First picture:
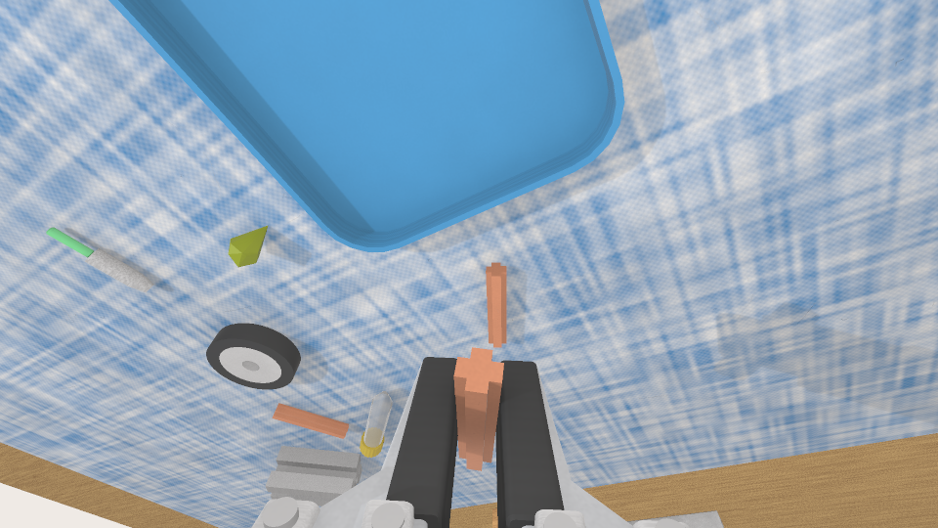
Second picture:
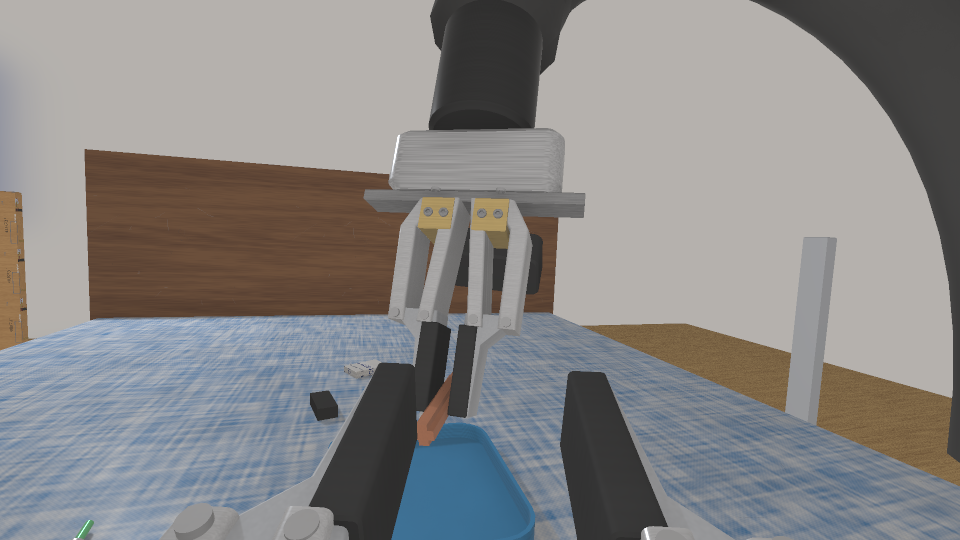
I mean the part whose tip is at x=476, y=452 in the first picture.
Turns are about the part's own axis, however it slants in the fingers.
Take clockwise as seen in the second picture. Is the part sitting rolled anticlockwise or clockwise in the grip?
anticlockwise
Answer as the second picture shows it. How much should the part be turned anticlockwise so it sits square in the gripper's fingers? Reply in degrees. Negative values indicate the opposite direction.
-6
